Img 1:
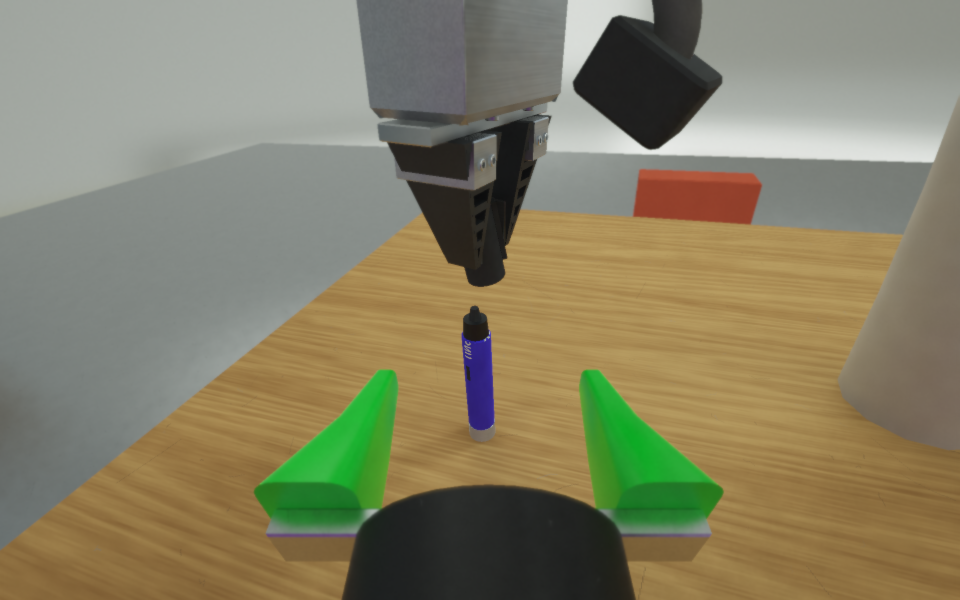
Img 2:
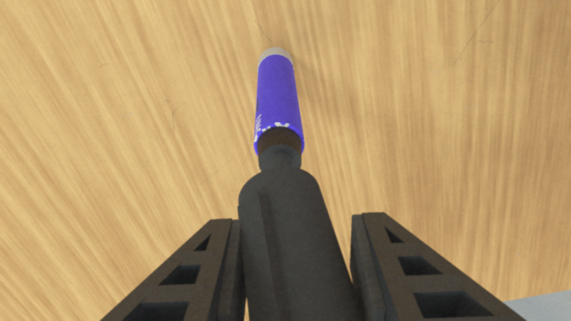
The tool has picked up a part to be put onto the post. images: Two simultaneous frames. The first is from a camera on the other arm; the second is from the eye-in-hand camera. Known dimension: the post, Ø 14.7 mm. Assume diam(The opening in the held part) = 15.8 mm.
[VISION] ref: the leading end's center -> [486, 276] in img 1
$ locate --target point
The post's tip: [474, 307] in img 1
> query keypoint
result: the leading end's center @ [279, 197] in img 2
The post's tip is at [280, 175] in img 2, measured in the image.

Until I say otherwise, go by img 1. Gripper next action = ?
Swing the part's tail end 10 degrees right and 3 degrees away from the camera, pivoting on its leading end. Move the part 7.3 mm left and 3.8 mm away from the camera. Then guide it straight on.
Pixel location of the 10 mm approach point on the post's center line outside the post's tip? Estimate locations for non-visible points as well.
[473, 291]
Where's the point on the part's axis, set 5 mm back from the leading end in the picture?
[484, 268]
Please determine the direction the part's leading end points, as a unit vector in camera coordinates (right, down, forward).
[0.20, 0.81, 0.55]
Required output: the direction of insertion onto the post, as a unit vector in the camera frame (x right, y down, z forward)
[0.04, 0.86, 0.51]
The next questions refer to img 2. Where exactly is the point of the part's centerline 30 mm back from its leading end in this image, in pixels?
[304, 311]
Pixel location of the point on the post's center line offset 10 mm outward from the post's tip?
[281, 196]
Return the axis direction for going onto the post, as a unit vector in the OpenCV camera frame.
[-0.04, -0.54, 0.84]
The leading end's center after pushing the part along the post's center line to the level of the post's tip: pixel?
[277, 151]
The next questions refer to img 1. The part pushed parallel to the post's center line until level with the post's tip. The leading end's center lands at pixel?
[488, 310]
